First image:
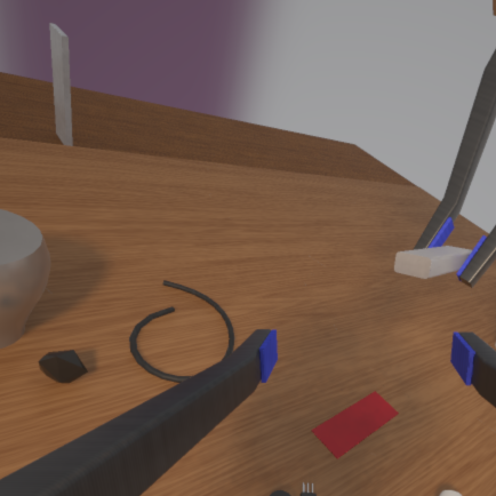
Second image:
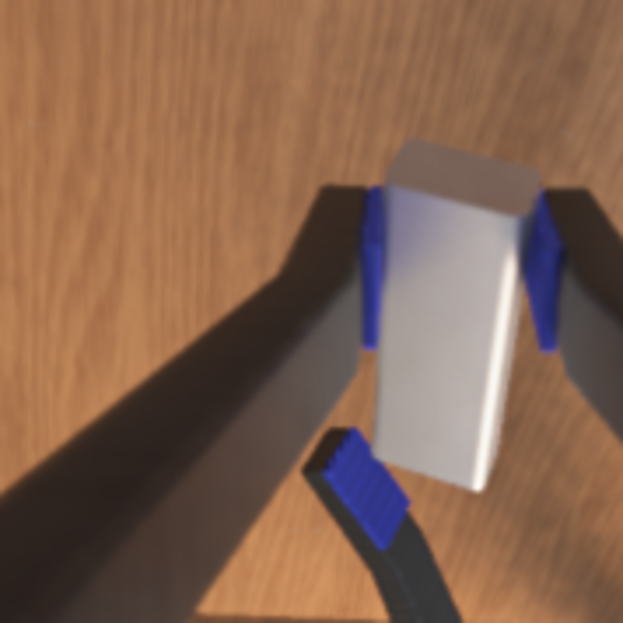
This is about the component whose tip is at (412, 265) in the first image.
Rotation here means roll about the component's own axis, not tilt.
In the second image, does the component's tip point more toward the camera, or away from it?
Away
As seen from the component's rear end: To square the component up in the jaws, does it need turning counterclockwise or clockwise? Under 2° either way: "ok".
Counterclockwise
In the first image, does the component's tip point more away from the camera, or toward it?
Toward
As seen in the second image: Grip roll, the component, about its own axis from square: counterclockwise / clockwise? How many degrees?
Clockwise, 18°
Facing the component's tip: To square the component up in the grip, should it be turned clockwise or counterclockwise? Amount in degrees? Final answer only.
Clockwise, 18°
